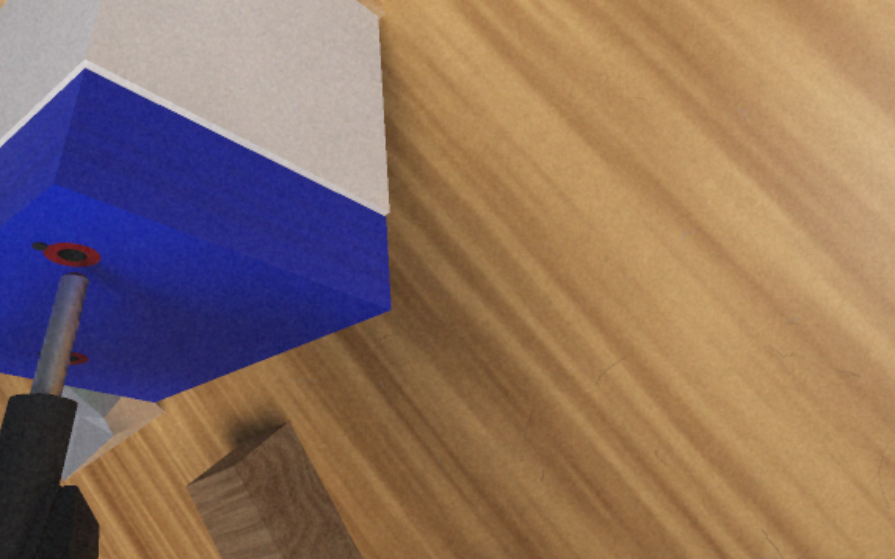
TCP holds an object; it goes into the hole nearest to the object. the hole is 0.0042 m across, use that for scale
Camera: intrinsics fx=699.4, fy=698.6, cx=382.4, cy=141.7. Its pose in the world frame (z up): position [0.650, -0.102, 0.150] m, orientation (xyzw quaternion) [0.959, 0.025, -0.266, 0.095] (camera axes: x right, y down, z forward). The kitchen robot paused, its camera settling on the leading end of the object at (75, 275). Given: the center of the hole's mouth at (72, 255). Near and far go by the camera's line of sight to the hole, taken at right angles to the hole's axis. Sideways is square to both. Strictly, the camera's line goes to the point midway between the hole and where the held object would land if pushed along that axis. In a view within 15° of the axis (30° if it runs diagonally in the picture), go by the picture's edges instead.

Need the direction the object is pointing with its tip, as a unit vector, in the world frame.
[-0.36, 0.72, -0.60]
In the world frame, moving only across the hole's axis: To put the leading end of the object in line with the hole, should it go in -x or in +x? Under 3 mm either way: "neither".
neither
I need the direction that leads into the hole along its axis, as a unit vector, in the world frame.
[-0.41, 0.69, -0.60]
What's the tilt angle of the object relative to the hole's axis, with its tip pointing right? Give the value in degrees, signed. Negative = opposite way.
+1
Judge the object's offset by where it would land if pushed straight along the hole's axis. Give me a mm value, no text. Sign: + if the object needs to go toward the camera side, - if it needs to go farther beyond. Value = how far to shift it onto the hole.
1.4
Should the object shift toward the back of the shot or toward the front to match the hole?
Toward the front
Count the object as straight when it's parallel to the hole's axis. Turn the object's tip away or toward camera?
away
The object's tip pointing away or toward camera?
toward
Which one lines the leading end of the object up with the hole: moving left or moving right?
Left
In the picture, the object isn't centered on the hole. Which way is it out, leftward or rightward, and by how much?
Rightward, 1.1 mm
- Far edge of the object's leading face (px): (75, 279)
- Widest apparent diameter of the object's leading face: 20 px
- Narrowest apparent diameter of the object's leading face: 7 px
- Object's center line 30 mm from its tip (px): (18, 500)
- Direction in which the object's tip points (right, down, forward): [0.00, -0.84, 0.54]
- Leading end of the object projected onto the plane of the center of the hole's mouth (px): (79, 259)
